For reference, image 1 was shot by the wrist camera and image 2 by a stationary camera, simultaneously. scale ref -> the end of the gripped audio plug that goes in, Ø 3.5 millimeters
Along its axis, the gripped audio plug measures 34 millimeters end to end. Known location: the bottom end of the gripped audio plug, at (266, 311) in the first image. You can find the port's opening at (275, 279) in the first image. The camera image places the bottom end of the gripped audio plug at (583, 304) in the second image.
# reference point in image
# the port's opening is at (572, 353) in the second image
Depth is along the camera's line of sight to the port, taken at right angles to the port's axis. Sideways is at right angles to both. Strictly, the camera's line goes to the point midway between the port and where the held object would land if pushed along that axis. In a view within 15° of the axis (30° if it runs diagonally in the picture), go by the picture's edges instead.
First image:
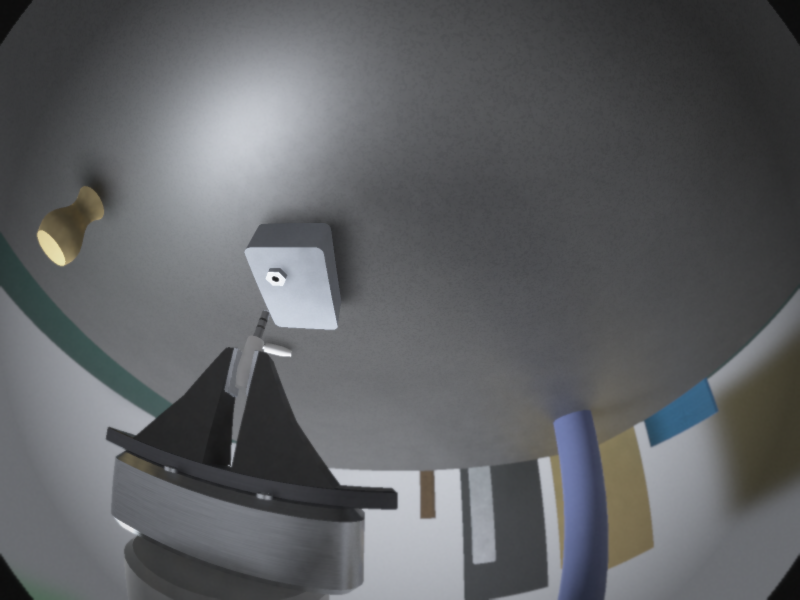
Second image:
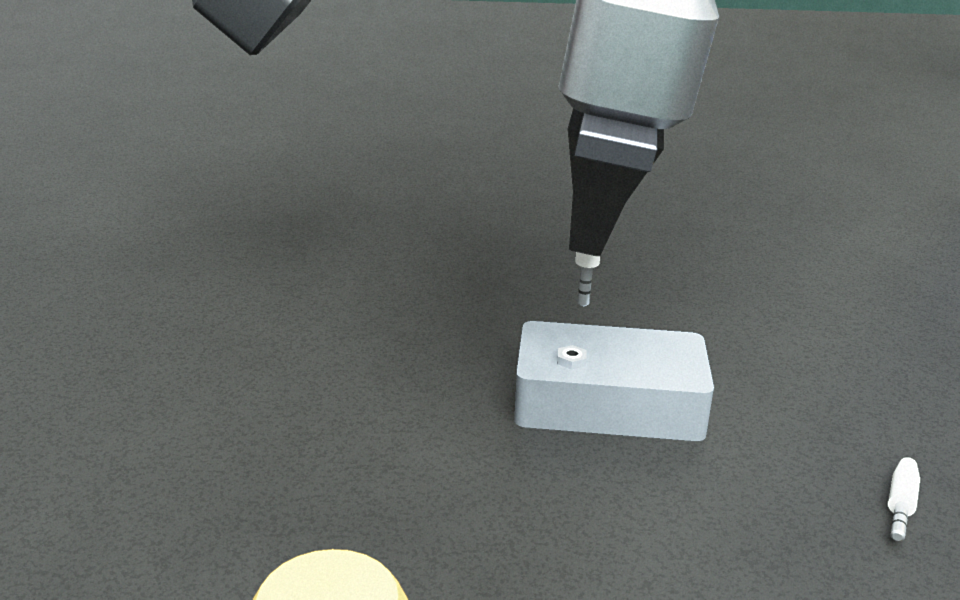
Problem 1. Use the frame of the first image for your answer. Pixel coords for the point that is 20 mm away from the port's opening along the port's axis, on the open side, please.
(262, 315)
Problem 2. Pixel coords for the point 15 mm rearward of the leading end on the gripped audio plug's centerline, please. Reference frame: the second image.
(587, 258)
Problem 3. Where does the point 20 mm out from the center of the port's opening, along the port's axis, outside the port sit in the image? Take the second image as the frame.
(577, 294)
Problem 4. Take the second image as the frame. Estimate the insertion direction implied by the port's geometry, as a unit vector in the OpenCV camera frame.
[-0.03, 0.89, 0.46]
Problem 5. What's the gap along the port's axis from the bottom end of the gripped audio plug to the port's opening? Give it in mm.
16.8 mm
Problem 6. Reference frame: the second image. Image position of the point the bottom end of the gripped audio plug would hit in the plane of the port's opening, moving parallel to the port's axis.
(579, 353)
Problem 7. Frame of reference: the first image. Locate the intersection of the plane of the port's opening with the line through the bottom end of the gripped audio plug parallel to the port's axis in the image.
(277, 282)
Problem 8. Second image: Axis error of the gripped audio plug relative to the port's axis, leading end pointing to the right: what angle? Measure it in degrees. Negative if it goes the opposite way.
-1
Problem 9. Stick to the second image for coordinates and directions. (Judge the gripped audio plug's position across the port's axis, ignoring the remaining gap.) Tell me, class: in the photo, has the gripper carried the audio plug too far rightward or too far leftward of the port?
It has carried it too far rightward.
